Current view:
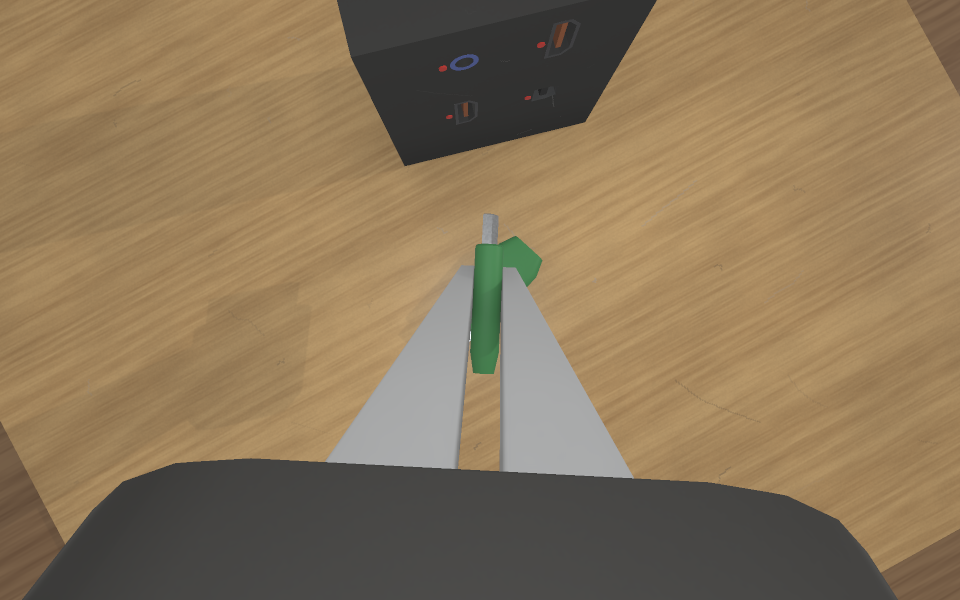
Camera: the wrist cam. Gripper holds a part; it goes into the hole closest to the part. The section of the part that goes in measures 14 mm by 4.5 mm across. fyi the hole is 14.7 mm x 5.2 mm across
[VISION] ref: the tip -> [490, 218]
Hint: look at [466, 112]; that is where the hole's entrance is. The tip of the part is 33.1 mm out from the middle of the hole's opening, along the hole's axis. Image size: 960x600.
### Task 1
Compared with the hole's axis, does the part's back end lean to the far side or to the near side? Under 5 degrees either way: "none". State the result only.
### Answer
none
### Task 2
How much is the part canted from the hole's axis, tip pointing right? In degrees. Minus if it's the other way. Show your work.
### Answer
Tip at [490, 218]
30 mm back along its center line: [486, 318]
If it were straight, that would be at [515, 315]
The difference has a component of 28.6 px left
At about 3.35 px/mm, that's 28.6 / 3.35 = 8.5 mm
Its back end leans asin(8.5 / 30) = 16° that way, so its tip points right
Answer: 16
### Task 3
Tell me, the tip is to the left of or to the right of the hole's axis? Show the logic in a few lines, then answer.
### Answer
Tip at [490, 218], hole at [466, 112]
Gap along the axis ≈ 33.1 mm
Pushed straight in, it lands at [464, 112]
Its miss has a component of 2.0 px left
Scale that way ≈ 3.32 px/mm
Offset = 2.0 / 3.32 = 0.6 mm
Answer: Left
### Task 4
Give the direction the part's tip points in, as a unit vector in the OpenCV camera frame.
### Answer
[0.05, -1.00, 0.05]
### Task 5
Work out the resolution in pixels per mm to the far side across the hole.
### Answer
1.2
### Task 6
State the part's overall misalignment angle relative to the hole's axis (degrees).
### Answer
17
